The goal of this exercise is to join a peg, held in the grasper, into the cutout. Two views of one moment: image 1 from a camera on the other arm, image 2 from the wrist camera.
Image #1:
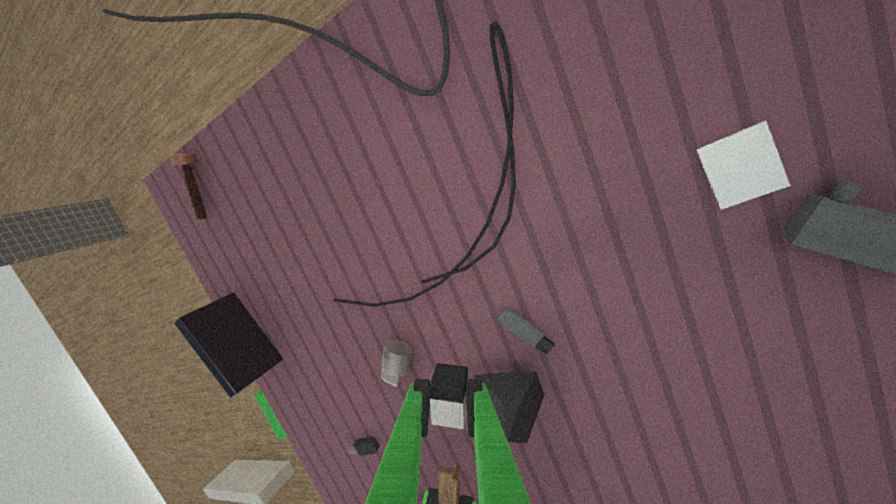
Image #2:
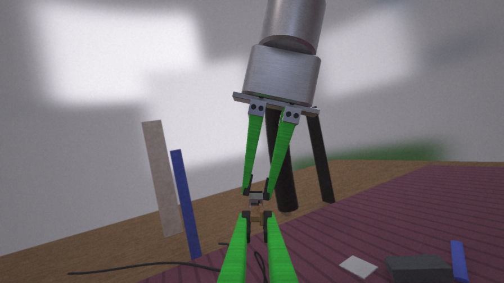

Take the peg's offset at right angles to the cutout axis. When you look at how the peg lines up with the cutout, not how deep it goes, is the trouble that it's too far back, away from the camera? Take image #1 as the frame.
No
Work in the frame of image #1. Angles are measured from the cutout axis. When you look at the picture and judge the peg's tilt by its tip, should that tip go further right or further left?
The tip should go further left.
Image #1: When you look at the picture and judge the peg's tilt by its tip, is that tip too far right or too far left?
The tip is too far right.
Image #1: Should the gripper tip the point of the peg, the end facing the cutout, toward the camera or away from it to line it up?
Toward the camera
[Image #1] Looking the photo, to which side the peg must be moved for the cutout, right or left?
Right
